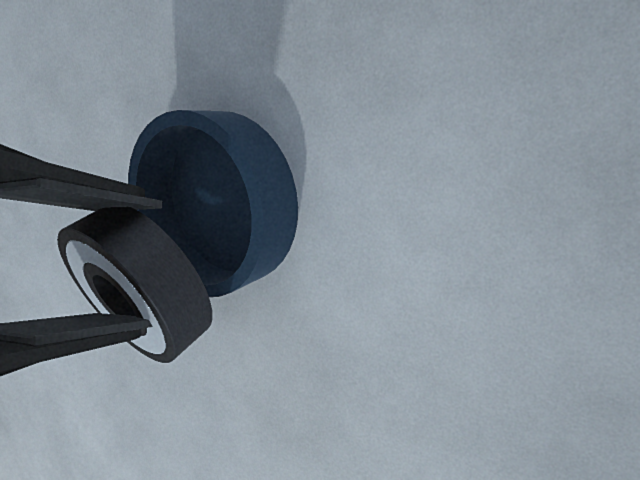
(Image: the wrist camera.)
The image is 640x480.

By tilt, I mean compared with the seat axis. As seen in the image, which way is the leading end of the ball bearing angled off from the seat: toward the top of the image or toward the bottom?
top

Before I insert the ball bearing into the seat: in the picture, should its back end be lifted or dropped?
Lifted

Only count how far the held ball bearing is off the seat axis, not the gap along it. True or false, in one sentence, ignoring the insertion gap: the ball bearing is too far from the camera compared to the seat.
True, it is too far from the camera.

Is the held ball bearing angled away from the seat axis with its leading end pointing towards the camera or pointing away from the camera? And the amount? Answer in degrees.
11° towards

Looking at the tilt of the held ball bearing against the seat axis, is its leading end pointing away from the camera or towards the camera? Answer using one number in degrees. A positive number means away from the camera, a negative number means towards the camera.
-11
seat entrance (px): x=188, y=208
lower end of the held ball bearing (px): x=155, y=272
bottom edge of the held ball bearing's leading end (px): x=197, y=332
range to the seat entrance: 12.5 cm
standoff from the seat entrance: 8 mm
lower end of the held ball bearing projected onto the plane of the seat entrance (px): x=177, y=264
